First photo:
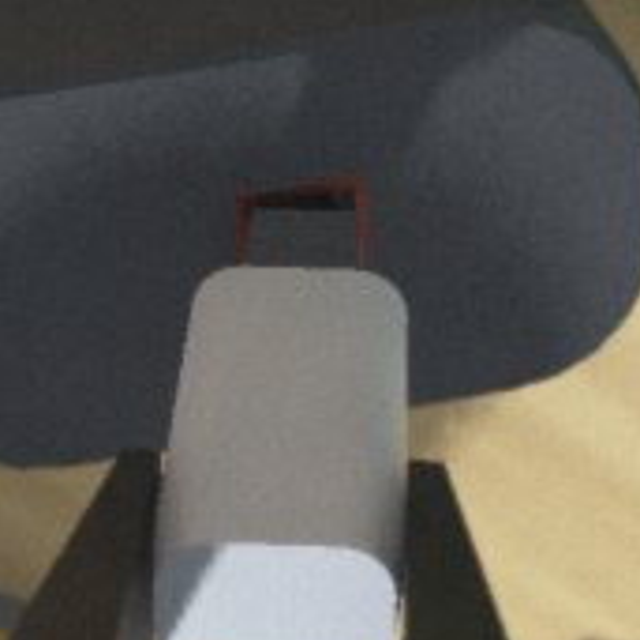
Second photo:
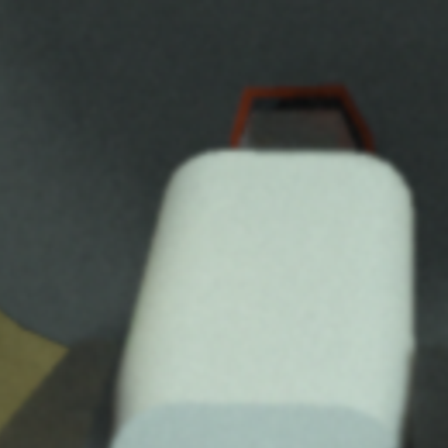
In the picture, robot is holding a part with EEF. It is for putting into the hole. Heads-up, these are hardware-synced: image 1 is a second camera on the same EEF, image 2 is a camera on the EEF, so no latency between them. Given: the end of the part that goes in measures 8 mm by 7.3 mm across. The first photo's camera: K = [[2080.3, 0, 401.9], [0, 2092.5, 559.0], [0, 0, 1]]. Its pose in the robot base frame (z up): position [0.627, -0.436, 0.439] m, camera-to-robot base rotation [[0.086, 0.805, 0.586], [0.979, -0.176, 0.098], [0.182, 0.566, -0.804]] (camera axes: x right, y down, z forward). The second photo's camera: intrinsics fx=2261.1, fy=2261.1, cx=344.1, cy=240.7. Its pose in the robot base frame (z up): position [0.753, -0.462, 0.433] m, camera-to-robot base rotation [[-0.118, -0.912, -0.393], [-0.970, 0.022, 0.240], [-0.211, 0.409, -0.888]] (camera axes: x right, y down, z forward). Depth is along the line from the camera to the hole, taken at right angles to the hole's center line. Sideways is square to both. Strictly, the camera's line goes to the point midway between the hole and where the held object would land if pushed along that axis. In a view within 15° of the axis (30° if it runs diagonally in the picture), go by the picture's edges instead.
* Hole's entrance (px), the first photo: (303, 242)
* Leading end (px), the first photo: (307, 253)
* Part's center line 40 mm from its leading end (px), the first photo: (278, 574)
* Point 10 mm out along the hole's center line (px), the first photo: (324, 305)
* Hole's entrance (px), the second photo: (302, 150)
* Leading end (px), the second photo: (296, 162)
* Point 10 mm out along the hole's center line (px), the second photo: (266, 210)
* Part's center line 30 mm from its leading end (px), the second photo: (272, 366)
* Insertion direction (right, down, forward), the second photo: [0.21, -0.41, 0.89]
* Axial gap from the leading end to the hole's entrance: 1.9 mm
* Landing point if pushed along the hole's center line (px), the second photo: (303, 151)
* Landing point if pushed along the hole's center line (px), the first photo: (303, 241)
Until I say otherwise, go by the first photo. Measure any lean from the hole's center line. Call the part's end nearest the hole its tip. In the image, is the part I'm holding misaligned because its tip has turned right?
Yes
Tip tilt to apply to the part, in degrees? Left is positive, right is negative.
+11°
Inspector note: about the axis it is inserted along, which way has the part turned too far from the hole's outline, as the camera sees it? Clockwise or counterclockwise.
clockwise
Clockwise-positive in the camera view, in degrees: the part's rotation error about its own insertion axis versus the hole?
7°
